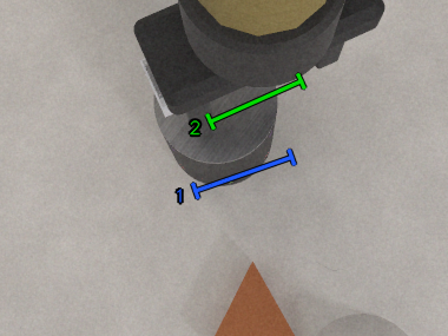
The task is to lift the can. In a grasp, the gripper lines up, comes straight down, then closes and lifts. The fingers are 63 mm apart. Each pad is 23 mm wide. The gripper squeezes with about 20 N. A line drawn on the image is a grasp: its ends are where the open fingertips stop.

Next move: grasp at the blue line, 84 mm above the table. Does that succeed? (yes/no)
no
